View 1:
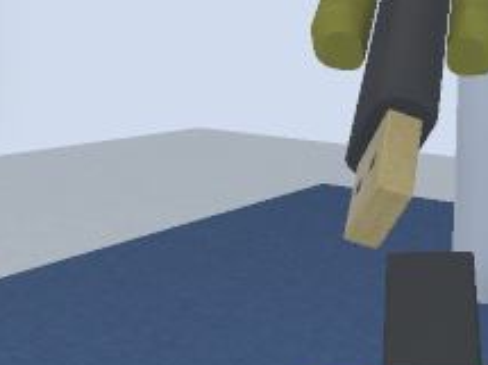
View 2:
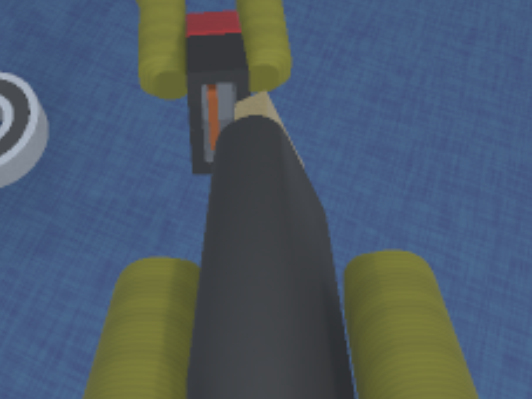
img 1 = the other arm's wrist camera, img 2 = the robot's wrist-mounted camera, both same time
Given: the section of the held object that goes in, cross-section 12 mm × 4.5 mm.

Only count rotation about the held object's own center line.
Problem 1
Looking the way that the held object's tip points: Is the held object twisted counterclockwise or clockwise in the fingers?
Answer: counterclockwise
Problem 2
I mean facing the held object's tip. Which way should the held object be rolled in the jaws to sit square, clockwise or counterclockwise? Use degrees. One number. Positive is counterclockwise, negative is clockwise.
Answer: 23
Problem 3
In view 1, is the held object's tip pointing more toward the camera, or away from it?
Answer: toward
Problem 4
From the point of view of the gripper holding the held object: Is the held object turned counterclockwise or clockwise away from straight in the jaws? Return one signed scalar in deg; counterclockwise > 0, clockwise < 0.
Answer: 23
